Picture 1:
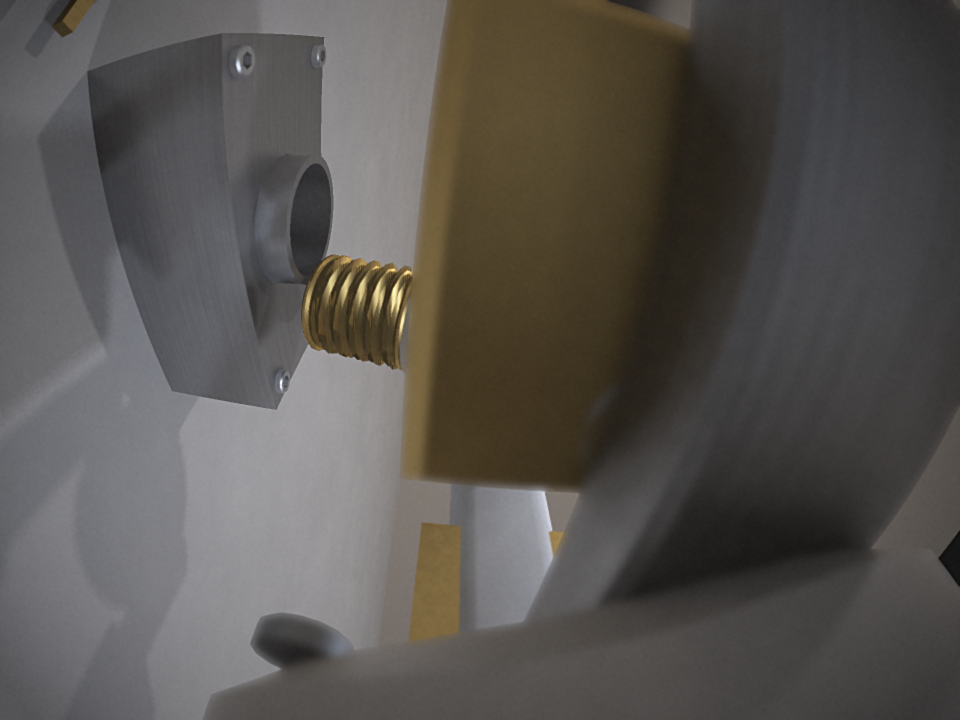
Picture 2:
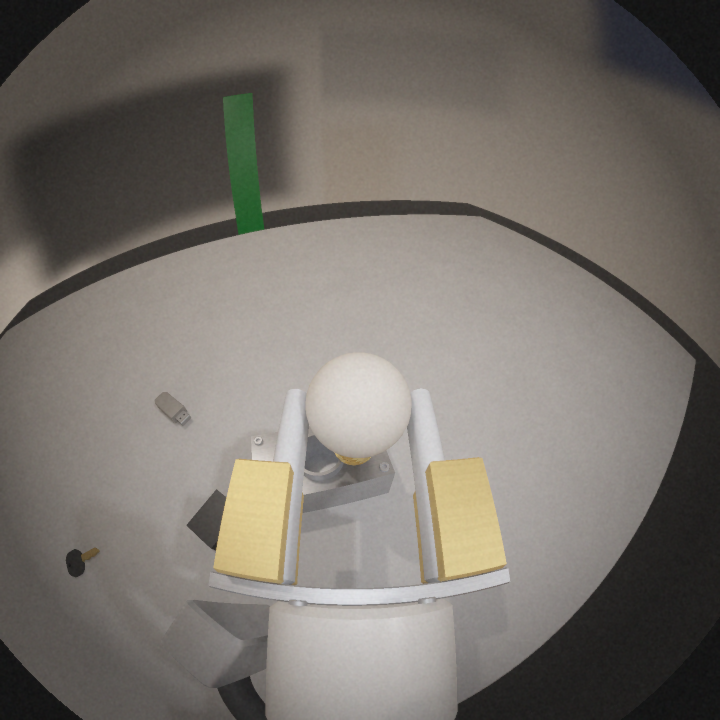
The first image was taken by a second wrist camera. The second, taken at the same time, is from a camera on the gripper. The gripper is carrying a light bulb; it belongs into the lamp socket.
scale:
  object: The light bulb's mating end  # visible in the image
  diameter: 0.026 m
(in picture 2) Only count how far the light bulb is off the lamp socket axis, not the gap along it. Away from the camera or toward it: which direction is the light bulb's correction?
Toward the camera.
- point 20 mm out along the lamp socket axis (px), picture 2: (315, 435)
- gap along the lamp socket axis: 2.4 mm
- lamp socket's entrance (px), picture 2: (318, 452)
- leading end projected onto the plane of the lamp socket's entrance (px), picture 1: (316, 300)
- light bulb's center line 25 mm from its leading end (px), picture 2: (355, 431)
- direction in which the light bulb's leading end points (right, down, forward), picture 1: [-0.97, -0.22, 0.10]
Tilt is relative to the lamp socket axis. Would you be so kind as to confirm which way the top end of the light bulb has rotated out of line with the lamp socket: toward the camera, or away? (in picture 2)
Toward
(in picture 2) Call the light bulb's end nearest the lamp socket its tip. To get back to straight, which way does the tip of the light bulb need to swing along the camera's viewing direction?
Toward the camera
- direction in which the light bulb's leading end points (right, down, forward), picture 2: [-0.04, 0.59, 0.80]
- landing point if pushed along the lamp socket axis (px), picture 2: (353, 448)
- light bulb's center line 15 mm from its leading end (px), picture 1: (376, 312)
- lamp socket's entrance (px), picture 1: (312, 219)
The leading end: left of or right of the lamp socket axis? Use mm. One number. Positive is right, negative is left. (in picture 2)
22.0
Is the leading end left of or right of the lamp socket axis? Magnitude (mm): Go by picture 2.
22.0 mm right
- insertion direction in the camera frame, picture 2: [0.00, 0.73, 0.68]
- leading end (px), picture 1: (324, 301)
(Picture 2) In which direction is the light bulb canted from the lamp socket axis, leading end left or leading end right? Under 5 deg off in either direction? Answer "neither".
neither
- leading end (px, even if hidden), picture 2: (353, 446)
